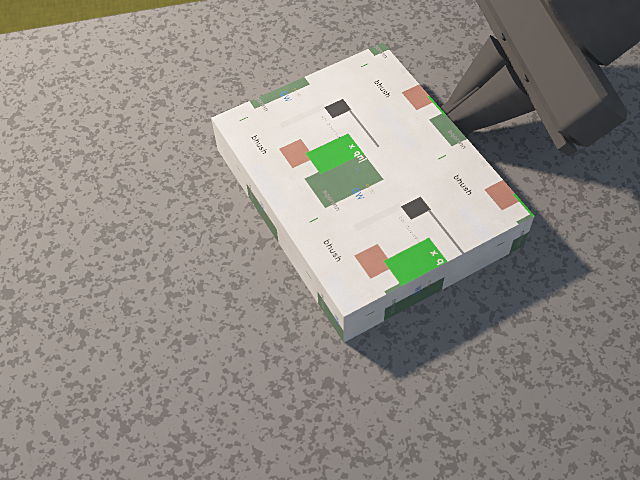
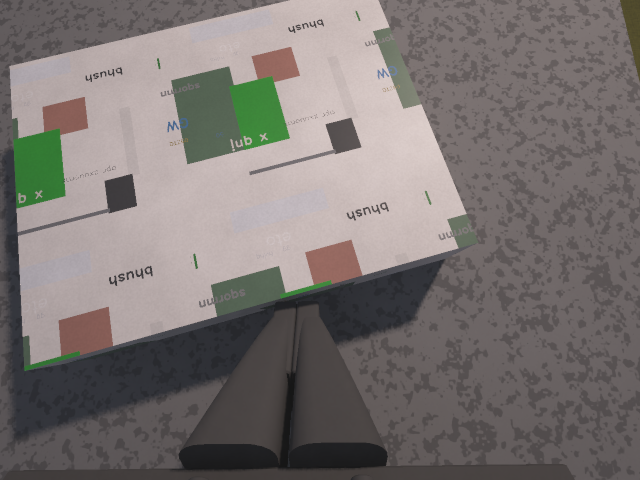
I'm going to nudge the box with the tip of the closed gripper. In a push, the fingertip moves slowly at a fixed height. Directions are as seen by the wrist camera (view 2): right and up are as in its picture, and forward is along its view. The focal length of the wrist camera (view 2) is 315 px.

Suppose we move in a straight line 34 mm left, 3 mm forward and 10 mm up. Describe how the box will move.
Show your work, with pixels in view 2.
The push goes from [298, 320] to [211, 292].
In view 2, it goes mostly left.
The center of mass is at [234, 165].
The push's line passes below the center of mass.
Pushing left, below the center of mass, turns it clockwise.
Answer: It slides, and turns clockwise by about 15° (seen from above).
